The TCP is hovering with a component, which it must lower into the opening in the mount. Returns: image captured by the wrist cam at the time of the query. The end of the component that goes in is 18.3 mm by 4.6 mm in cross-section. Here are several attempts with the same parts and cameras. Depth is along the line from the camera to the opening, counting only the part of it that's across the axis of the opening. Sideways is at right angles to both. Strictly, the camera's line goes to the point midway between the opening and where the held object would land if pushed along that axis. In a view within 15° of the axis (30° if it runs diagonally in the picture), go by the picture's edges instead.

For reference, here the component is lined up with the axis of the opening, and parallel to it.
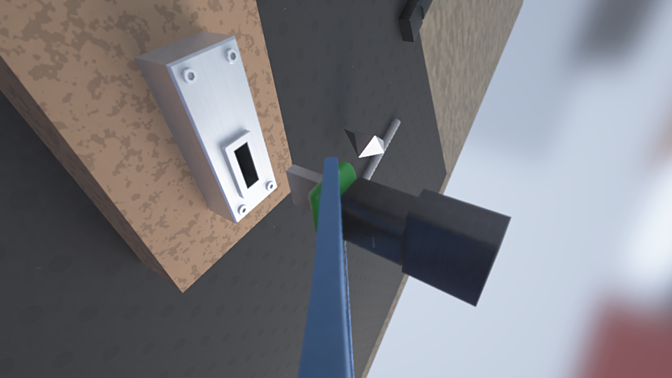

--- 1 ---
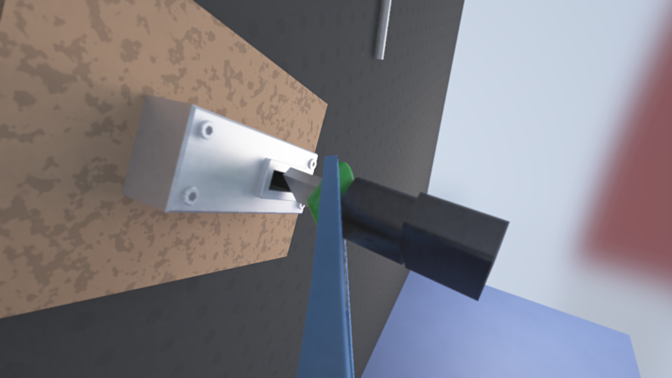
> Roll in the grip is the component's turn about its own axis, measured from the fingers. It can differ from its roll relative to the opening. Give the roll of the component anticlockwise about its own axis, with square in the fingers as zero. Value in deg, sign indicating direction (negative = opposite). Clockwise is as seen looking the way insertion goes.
11.3
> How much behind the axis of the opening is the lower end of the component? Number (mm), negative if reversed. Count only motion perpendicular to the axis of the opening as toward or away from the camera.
0.9
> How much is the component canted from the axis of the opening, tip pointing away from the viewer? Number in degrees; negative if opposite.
4.2
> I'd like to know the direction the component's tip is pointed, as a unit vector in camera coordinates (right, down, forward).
[-0.83, -0.32, 0.46]

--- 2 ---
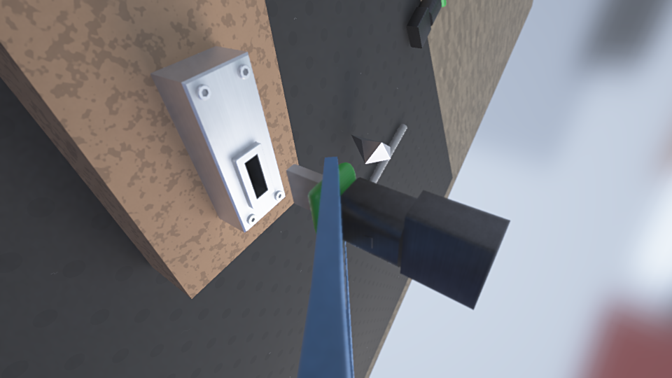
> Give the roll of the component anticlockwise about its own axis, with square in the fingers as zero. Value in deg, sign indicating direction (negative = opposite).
0.0
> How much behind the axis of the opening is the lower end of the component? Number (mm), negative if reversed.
-4.6
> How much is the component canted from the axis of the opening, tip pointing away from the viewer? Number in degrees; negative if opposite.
-0.2
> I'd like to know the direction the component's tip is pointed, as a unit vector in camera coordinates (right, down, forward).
[-0.81, -0.33, 0.47]

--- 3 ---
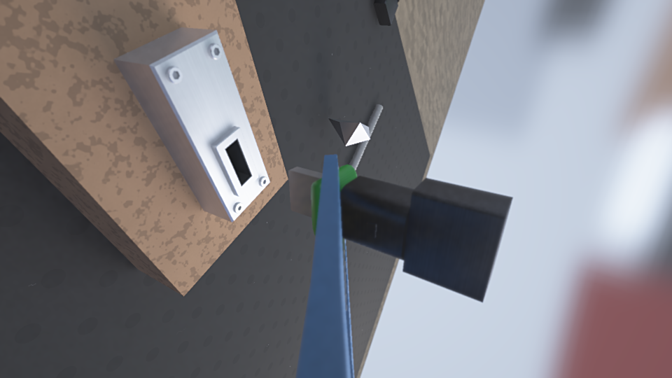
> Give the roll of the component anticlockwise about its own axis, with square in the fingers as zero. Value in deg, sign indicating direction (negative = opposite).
-16.5
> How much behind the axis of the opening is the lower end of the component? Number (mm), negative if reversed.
2.4
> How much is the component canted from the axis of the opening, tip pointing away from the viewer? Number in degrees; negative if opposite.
5.0
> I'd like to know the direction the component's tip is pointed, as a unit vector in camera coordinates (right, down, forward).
[-0.84, -0.24, 0.49]

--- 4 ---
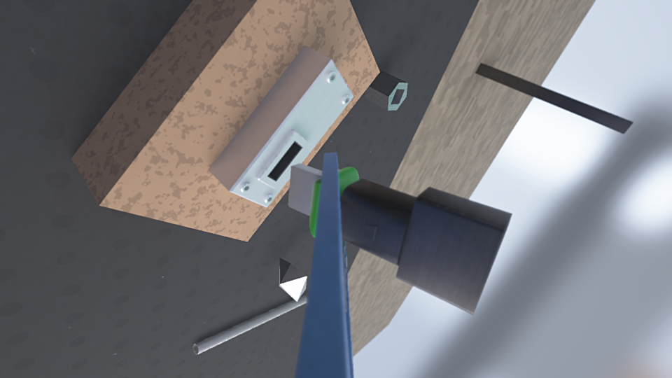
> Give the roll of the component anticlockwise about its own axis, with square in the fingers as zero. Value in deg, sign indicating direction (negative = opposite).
-22.1
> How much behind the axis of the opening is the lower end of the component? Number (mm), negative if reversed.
-16.4
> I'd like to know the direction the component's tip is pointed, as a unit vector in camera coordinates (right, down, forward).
[-0.83, -0.32, 0.46]

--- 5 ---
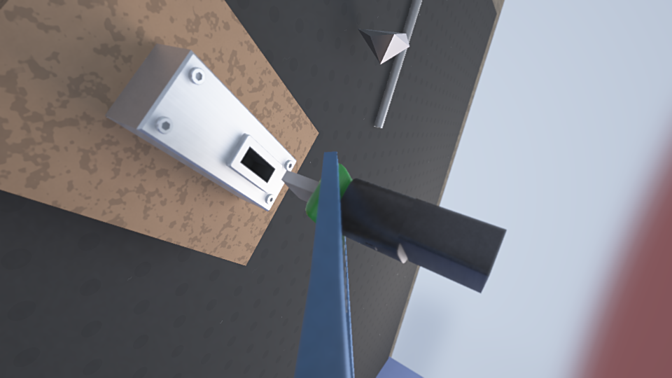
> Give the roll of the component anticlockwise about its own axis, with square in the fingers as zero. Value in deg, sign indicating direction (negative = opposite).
24.7
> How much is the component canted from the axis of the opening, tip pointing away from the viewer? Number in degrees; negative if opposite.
0.0
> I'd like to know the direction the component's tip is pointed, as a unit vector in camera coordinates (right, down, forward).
[-0.83, -0.32, 0.46]

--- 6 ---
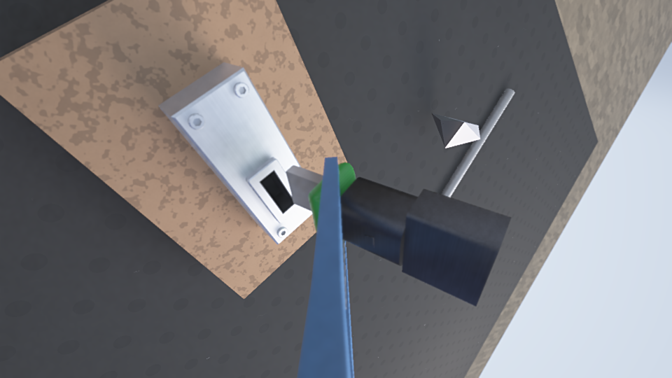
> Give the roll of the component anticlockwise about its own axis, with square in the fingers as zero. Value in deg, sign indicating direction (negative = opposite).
1.0
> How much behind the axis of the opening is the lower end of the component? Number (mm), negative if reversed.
-4.4
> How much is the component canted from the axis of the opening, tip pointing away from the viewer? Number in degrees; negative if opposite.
-15.1
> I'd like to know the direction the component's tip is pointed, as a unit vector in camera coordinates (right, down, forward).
[-0.83, -0.32, 0.46]

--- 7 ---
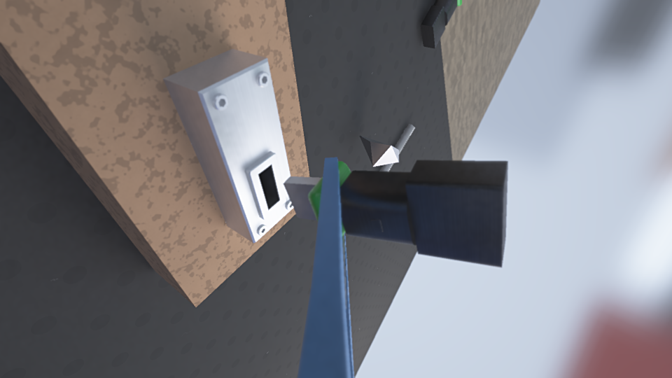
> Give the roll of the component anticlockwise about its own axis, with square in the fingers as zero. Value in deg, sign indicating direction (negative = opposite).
-2.6
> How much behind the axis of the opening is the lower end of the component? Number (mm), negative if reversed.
-1.5
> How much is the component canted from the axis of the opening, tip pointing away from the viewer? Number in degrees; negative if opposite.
7.0
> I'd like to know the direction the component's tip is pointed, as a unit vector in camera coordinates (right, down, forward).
[-0.85, -0.06, 0.51]
